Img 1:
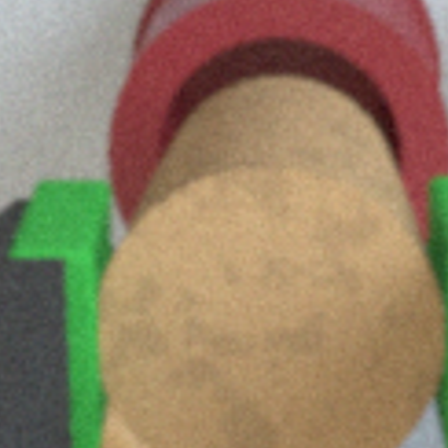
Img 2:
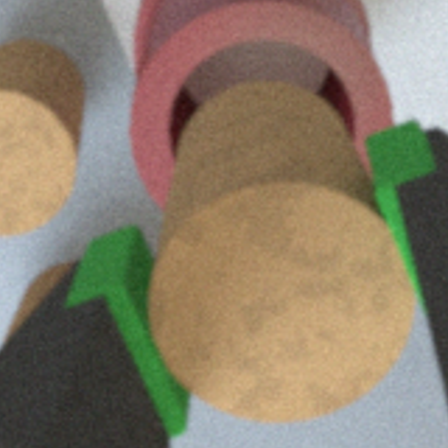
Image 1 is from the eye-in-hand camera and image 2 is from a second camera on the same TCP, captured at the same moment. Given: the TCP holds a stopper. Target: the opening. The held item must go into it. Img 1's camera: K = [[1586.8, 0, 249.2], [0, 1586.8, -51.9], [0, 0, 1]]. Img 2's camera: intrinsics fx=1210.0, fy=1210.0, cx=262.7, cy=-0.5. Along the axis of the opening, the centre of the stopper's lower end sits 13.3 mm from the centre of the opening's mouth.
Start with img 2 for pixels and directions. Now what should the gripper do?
It's lined up and straight, so slide it straight in.
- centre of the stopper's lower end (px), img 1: x=279, y=189
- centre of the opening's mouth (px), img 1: x=279, y=156
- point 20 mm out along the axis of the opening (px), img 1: x=275, y=210
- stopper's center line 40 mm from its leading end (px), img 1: x=269, y=330
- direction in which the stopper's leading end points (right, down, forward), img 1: [0.04, -0.16, 0.99]
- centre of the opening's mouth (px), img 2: x=262, y=129
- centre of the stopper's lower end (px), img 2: x=265, y=164
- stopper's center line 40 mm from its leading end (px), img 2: x=282, y=300
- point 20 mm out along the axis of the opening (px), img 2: x=268, y=180
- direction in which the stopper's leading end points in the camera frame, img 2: [-0.05, -0.26, 0.97]
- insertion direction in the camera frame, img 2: [-0.04, -0.25, 0.97]
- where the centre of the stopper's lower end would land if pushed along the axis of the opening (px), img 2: x=261, y=131
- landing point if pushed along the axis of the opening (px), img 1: x=281, y=154
